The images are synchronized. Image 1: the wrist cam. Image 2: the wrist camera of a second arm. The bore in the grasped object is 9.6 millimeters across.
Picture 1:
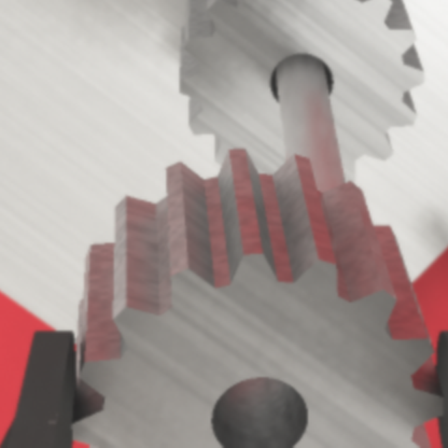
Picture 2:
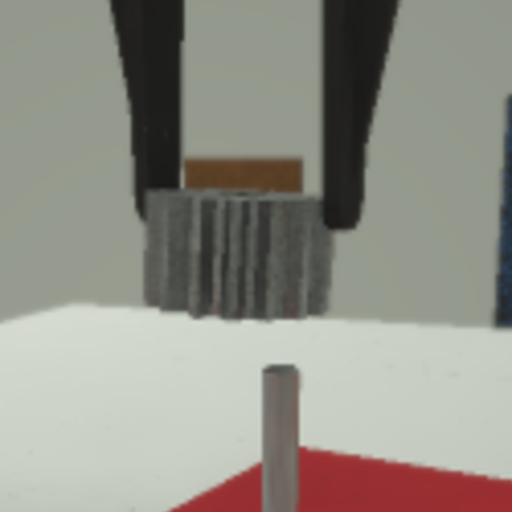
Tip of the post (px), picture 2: (281, 367)
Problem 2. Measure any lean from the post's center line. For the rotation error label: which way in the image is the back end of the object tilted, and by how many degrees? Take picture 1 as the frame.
Right, 3°
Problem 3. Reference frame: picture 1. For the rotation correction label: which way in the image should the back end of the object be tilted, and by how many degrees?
Left, 3°
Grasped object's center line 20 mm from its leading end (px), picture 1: (258, 408)
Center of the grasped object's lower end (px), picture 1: (243, 296)
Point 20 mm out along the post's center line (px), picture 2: (282, 264)
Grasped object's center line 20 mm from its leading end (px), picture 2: (240, 202)
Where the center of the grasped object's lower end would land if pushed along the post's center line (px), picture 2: (235, 362)
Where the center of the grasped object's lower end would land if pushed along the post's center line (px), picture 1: (241, 243)
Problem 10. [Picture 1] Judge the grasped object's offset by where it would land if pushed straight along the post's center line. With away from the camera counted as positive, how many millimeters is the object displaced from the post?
-1.0 mm
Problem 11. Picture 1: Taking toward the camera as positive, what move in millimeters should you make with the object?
-1.0 mm
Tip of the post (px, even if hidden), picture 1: (326, 243)
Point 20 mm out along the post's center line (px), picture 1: (340, 340)
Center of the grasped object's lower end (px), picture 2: (235, 305)
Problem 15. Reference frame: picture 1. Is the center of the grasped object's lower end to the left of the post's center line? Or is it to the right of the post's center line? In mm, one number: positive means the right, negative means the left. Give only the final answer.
-10.1
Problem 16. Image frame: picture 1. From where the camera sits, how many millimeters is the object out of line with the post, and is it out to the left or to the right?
10.1 mm, to the left
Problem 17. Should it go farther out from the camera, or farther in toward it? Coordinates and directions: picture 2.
Farther in toward the camera, 4.5 mm.
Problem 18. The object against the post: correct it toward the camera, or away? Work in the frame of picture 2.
toward the camera
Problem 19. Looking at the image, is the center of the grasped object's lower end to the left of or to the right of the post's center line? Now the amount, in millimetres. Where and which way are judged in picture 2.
Left, 9.1 mm
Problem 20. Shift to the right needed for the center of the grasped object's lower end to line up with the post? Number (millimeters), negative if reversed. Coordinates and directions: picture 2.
9.1
